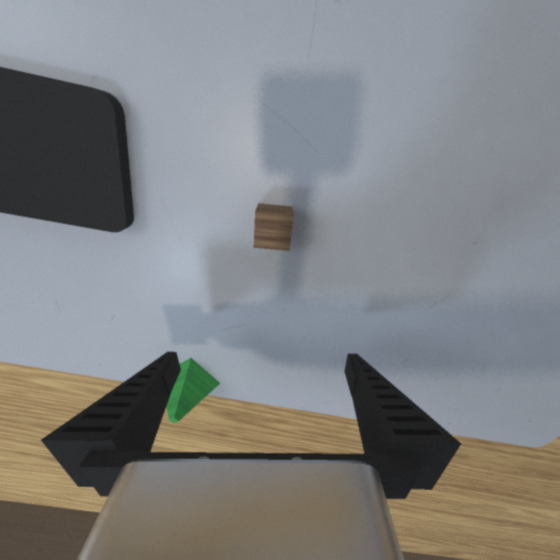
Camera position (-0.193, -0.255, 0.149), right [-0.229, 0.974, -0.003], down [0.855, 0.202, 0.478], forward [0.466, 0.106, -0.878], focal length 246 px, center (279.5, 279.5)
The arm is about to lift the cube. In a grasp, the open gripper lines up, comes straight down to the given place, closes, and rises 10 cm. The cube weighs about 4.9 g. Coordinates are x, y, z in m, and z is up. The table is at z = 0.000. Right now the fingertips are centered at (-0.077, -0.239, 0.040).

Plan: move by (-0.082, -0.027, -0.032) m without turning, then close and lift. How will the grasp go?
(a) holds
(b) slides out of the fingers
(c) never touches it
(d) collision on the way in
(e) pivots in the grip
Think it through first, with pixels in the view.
Open fingertips: (155, 206) and (338, 207)
Their height above the table: 0.008 m
Way in: clear.
The fingers overlap it by 0.012 m from their tips.
Width at the pads: 0.020 m
Once gripped, the pads press on it about 5° from head-on.
Weight: about 4.9 g
Center of mass: (273, 226), 0.008 m horizontally from the middle of where it's gripped
The pads can hold that.
Answer: a

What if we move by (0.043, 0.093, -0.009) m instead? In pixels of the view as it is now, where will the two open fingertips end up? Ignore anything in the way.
(305, 411) and (438, 412)

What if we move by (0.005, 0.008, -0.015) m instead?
(199, 351) and (349, 352)
